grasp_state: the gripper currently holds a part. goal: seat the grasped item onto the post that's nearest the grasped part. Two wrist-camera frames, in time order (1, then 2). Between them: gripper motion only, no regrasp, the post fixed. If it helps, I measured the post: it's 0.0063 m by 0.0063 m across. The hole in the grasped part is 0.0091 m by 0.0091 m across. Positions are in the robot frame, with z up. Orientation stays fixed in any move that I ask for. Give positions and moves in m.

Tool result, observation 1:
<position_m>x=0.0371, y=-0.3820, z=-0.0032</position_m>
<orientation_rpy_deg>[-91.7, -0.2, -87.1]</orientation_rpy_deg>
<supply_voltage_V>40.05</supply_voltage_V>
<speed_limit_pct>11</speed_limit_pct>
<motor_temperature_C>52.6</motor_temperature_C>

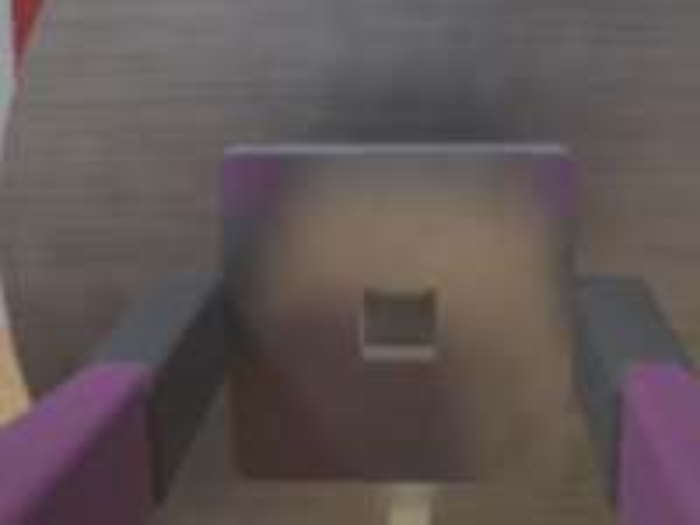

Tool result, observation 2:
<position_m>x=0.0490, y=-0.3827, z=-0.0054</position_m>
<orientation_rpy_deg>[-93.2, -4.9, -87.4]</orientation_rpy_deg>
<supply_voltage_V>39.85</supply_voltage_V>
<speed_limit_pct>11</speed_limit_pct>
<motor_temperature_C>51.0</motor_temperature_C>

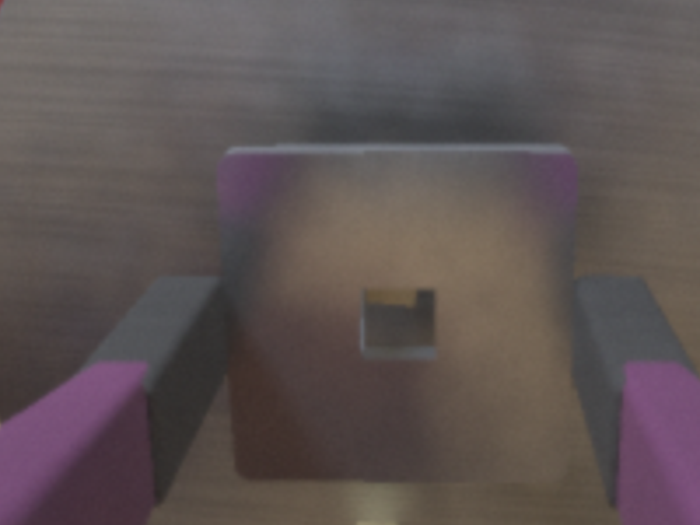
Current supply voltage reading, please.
39.85 V
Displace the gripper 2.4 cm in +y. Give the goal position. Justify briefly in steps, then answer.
Now at x=0.0490, y=-0.3827, z=-0.0054
Move by x=0.0000, y=0.0240, z=0.0000
x: 0.0490 + 0.0000 = 0.0490
y: -0.3827 + 0.0240 = -0.3587
z: -0.0054 + 0.0000 = -0.0054
Answer: x=0.0490, y=-0.3587, z=-0.0054
